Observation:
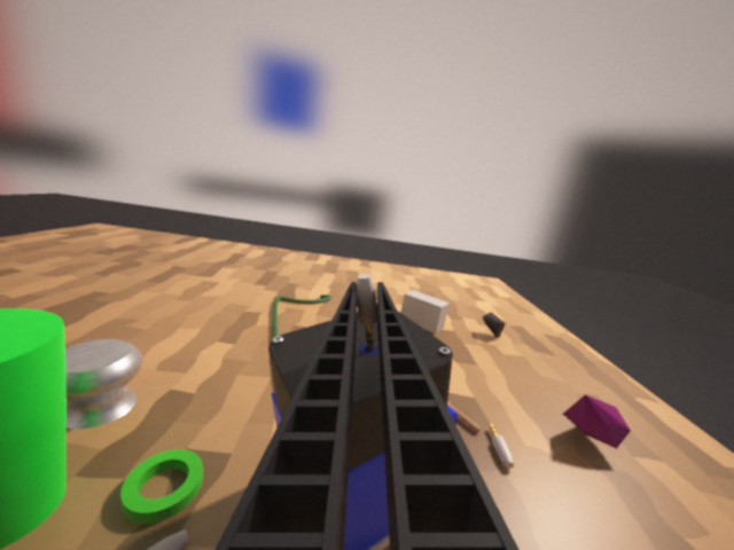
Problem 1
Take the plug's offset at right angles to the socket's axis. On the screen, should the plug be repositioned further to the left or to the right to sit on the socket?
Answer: It should be repositioned further to the left.
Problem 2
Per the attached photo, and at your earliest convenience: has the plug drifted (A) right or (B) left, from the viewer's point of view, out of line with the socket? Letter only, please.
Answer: A
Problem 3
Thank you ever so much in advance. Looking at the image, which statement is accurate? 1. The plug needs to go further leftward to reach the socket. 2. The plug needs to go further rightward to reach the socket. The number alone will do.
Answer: 1
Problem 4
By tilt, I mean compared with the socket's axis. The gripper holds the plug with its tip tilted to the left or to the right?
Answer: The tip is tilted to the right.
